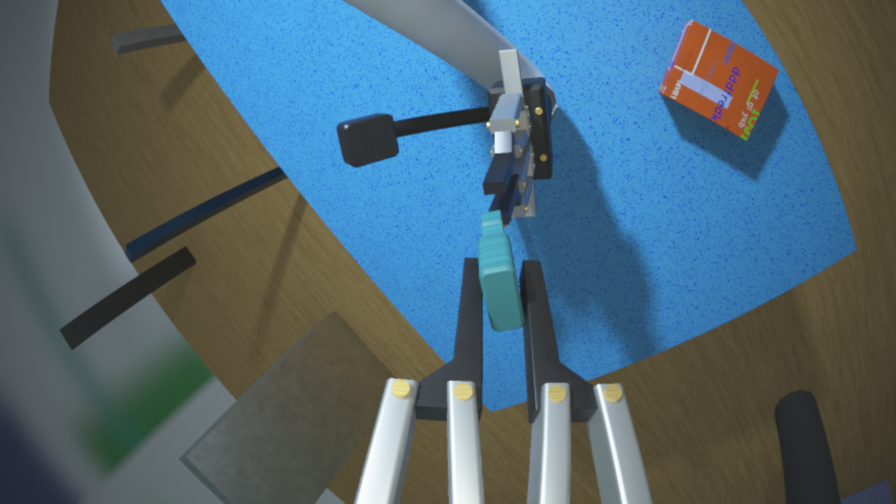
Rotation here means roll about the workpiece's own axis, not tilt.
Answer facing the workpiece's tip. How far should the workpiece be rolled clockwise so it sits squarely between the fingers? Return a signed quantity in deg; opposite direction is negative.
-15
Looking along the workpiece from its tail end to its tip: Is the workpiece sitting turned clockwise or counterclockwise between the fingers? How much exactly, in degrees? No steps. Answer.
Counterclockwise, 15°
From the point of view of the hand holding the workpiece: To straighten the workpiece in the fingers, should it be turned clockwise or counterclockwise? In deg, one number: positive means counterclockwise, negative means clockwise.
-15
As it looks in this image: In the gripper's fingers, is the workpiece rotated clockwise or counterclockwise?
Counterclockwise
